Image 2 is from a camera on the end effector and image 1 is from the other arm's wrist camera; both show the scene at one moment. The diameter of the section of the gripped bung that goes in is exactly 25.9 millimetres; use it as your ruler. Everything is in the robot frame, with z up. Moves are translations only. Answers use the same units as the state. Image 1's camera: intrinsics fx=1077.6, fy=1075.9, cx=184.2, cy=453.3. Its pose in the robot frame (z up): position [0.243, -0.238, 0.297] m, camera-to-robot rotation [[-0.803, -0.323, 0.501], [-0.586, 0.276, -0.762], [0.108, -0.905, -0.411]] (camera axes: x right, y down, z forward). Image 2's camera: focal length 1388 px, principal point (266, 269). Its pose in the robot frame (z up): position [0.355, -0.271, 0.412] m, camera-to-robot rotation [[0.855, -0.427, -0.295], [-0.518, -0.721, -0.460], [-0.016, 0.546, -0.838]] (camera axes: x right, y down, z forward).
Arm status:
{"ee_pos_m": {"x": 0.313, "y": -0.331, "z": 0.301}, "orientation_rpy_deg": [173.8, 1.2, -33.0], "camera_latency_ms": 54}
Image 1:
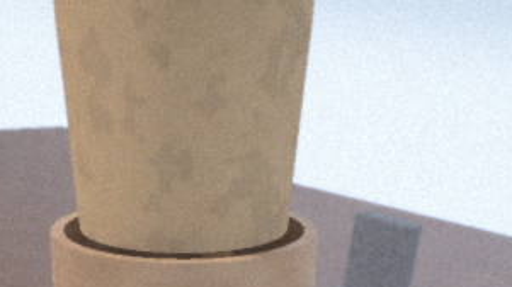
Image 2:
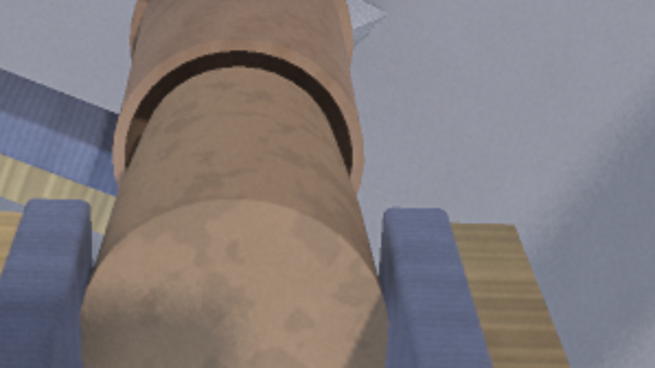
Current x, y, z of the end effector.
{"x": 0.313, "y": -0.331, "z": 0.301}
